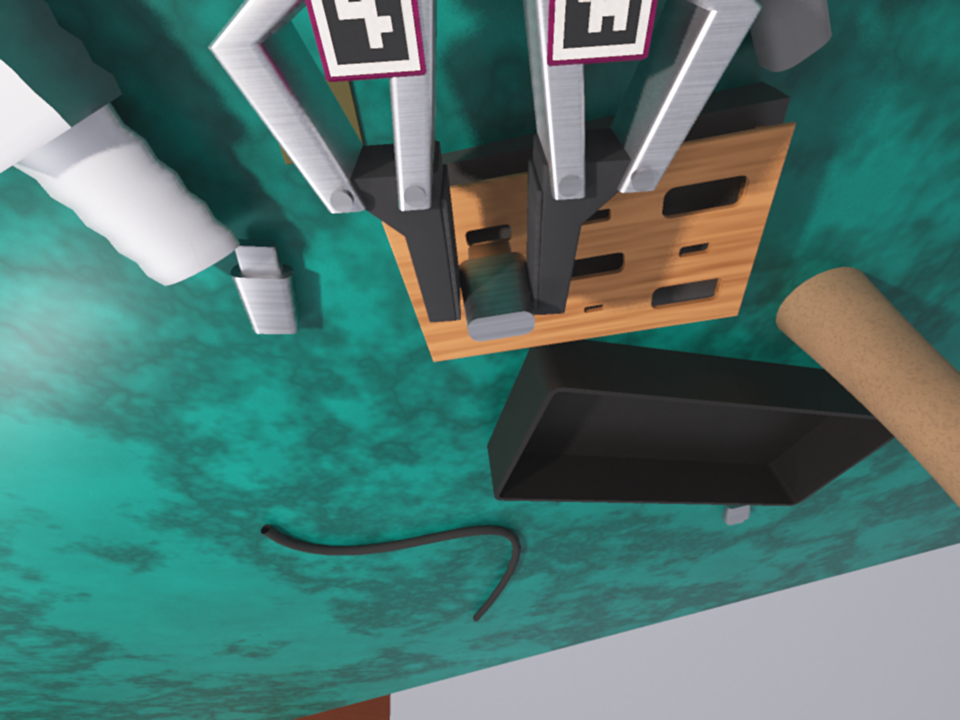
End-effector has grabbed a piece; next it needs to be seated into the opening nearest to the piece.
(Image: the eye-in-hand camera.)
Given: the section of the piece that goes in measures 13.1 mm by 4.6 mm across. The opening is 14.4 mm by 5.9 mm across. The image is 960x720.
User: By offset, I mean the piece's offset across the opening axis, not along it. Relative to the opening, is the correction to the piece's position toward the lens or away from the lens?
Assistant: Toward the lens
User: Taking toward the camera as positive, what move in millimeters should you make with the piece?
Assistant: 2.0 mm
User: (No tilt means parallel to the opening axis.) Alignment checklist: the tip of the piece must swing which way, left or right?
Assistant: right
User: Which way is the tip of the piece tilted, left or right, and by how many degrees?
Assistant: Left, 2 degrees
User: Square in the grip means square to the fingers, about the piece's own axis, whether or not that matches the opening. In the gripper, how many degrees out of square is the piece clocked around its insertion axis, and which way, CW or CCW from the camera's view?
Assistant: 5° CCW
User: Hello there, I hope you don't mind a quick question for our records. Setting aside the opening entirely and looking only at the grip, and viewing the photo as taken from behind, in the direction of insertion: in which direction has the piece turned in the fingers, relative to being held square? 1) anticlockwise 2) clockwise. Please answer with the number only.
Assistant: 1
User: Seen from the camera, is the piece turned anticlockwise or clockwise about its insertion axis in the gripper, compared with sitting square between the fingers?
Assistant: Anticlockwise
